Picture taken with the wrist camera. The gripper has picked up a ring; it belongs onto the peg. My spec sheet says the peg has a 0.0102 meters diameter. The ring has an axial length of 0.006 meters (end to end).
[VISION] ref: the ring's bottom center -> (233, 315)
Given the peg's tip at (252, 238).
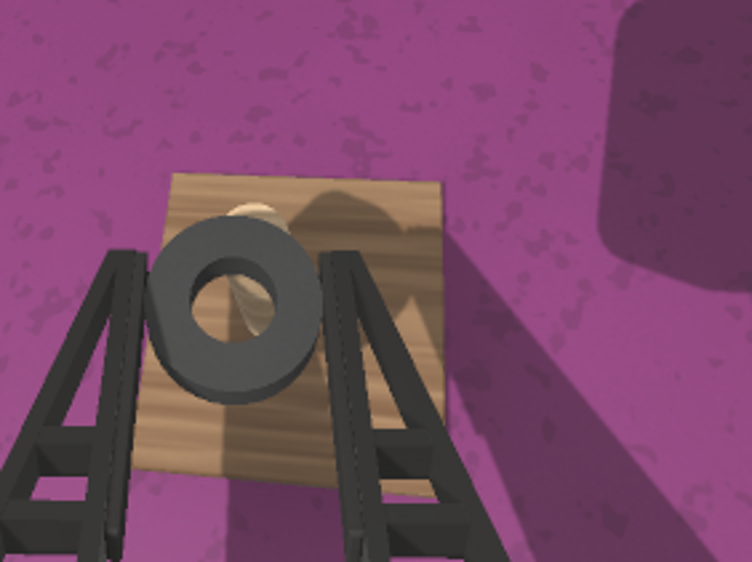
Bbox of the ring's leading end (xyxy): [147, 234, 318, 405]
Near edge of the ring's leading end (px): (262, 401)
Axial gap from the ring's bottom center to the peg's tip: 1.7 mm
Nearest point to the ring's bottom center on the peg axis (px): (250, 233)
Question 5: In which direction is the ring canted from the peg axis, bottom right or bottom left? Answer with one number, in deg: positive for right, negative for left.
-8
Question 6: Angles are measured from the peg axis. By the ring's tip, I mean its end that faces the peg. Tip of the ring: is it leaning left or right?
Left.
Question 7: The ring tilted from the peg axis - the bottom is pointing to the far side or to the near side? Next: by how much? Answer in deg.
3° to the far side
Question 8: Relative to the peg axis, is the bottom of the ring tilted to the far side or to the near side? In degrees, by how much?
3° to the far side
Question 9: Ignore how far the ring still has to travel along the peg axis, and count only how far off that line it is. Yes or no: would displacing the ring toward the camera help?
No
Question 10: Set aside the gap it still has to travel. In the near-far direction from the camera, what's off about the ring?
It's too near the camera.
